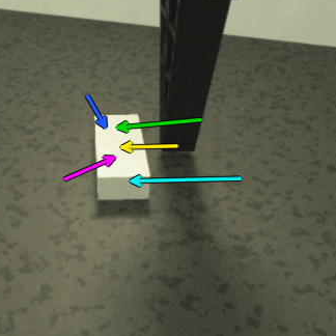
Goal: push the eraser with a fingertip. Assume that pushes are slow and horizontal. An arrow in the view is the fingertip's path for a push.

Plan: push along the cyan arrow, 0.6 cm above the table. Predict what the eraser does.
It slides, and turns clockwise by about 25° (seen from above).
